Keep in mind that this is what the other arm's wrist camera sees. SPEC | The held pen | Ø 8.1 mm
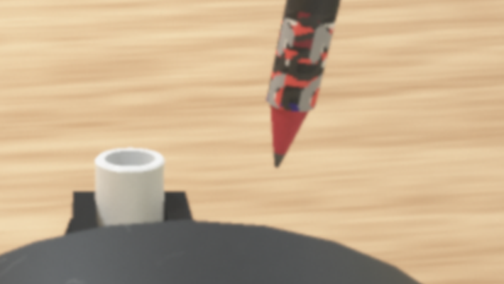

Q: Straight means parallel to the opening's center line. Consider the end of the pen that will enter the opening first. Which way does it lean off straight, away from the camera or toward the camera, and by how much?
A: Away from the camera, 6.1°
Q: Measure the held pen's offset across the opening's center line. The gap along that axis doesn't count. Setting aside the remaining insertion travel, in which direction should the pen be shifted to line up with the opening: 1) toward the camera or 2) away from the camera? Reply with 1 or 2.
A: 2
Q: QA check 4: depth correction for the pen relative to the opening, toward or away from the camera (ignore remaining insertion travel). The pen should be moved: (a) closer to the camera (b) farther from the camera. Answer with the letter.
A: b
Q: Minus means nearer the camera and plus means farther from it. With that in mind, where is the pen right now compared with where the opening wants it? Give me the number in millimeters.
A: -2.6 mm
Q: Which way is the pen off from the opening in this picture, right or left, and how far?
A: Right, 26.4 mm
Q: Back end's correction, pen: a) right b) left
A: b
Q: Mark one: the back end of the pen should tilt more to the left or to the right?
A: left
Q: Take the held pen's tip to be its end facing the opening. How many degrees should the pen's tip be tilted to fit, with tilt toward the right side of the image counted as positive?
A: 5.3°
